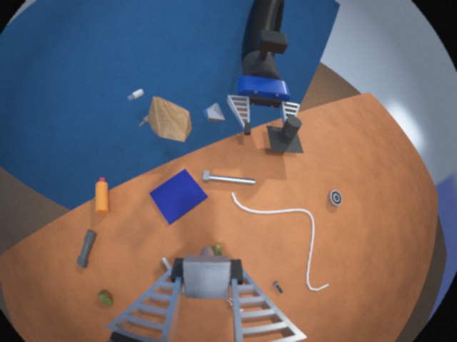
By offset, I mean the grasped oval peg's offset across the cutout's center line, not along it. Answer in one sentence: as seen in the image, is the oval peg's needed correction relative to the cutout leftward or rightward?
Its needed correction is rightward.
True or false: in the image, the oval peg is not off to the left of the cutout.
False
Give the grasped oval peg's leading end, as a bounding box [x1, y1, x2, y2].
[199, 246, 214, 266]
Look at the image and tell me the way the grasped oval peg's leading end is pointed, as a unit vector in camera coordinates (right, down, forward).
[-0.07, 0.14, 0.99]
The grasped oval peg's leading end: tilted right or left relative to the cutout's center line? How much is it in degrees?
2° left
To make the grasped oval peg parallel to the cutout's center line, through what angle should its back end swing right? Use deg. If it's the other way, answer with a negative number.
-2
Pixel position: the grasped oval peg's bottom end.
(206, 256)
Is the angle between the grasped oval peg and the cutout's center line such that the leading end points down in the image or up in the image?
Up
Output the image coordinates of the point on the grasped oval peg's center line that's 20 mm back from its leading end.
(206, 267)
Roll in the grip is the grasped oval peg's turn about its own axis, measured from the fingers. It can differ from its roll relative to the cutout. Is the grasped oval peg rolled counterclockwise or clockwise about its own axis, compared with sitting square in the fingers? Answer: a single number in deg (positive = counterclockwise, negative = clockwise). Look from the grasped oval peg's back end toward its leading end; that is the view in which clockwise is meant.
-1
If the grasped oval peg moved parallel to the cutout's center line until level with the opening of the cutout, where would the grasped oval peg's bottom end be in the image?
(208, 255)
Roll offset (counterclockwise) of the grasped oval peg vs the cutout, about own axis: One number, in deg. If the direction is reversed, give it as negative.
1
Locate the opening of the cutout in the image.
(214, 255)
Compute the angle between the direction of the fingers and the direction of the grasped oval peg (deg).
27
